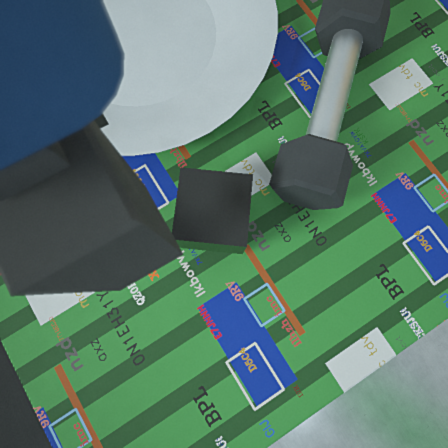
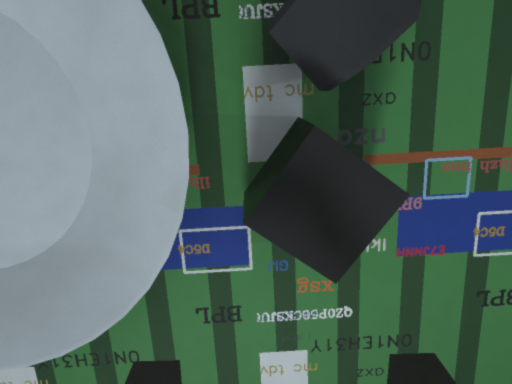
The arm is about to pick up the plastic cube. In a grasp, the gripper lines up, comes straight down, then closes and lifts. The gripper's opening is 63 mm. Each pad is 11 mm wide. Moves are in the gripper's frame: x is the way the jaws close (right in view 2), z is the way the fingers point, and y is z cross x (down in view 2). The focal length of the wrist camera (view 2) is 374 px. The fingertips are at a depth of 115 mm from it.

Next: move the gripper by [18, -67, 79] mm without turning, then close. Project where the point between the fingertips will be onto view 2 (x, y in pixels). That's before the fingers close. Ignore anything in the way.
[308, 125]

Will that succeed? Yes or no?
No
